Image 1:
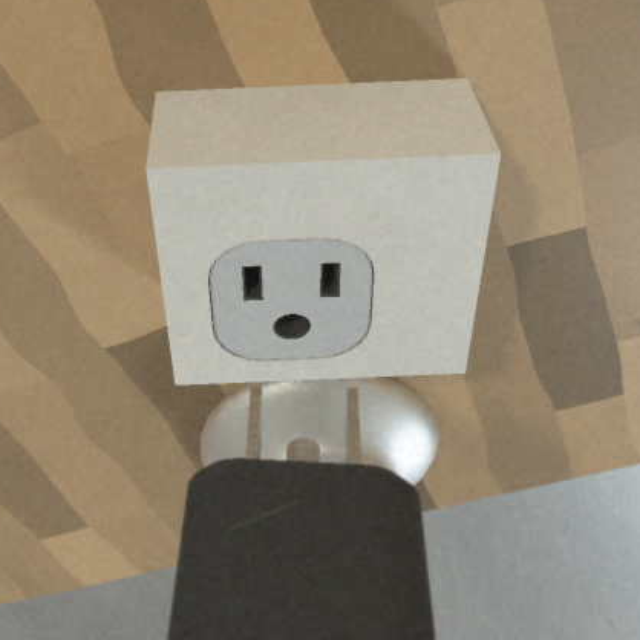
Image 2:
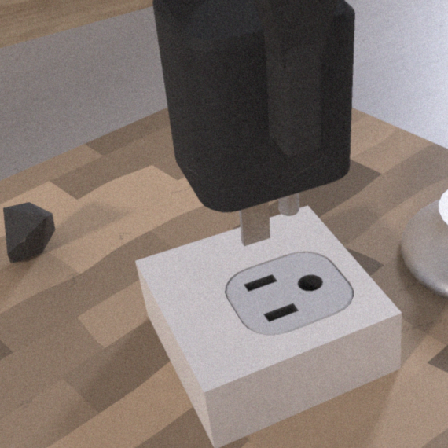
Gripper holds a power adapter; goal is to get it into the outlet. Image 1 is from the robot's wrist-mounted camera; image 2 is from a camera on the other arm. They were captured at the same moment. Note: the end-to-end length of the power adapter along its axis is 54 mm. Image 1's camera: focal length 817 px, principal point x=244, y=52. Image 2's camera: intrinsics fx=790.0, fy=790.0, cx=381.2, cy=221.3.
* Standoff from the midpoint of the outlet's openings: 24.2 mm
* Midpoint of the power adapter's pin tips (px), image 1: x=303, y=420
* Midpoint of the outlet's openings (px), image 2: x=289, y=290
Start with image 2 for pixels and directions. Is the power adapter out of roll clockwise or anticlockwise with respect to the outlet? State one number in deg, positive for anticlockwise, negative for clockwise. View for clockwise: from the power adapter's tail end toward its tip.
-1
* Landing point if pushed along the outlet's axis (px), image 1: x=291, y=285
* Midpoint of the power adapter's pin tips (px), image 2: x=265, y=218
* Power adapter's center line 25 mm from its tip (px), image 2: x=261, y=128
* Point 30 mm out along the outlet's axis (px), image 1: x=306, y=478
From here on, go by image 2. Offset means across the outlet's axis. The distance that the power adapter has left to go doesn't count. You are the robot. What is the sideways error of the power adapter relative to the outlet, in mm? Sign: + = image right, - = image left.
-3.9 mm
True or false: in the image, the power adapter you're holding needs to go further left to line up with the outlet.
False
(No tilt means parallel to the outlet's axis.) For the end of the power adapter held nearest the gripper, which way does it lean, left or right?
right
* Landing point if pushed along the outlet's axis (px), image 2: x=273, y=295
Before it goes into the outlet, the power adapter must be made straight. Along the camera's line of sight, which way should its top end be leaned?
Away from the camera
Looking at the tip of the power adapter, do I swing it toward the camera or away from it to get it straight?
Toward
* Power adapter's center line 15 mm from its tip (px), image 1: x=302, y=531
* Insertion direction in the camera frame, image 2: [0.00, 0.80, 0.60]
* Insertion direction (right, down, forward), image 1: [-0.02, -0.53, 0.85]
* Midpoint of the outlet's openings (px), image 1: x=291, y=303
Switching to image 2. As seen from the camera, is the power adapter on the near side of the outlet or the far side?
near
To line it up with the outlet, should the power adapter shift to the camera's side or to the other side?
the other side
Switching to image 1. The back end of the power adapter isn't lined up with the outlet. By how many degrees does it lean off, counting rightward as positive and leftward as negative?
-5°
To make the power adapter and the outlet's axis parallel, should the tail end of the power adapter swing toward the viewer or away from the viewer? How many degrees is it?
0°
